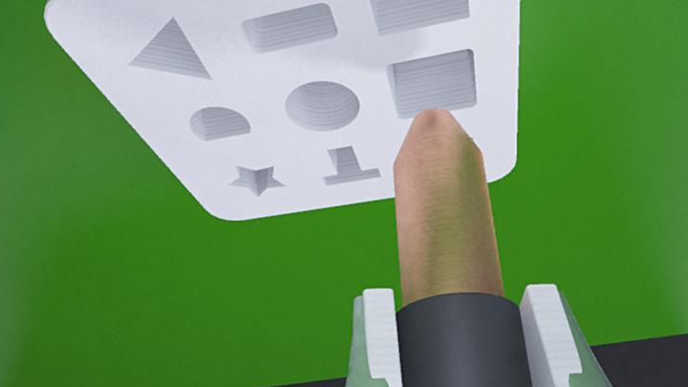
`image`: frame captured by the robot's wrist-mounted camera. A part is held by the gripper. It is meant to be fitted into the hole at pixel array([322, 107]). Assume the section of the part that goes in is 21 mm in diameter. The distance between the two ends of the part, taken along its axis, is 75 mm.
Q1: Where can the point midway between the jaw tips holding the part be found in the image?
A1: (454, 312)
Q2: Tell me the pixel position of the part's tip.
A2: (432, 122)
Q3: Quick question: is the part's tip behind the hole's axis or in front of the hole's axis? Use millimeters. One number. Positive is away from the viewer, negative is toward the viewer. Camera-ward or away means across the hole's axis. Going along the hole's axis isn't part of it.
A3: -17
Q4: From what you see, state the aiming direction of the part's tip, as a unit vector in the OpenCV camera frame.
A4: [-0.02, -0.90, 0.44]
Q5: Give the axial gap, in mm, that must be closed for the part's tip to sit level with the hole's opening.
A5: 22 mm
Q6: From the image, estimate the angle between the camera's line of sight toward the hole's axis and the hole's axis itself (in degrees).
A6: 49°
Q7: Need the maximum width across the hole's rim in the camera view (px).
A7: 75 px
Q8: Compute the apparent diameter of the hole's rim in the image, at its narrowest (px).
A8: 50 px
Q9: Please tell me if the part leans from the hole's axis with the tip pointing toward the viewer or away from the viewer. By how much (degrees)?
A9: 0°
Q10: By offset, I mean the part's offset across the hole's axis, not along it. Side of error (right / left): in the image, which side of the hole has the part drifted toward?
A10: Right
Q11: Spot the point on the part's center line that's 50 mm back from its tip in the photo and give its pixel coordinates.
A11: (454, 315)
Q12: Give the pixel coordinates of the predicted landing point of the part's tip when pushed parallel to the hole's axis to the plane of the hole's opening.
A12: (425, 55)
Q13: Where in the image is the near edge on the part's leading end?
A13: (434, 108)
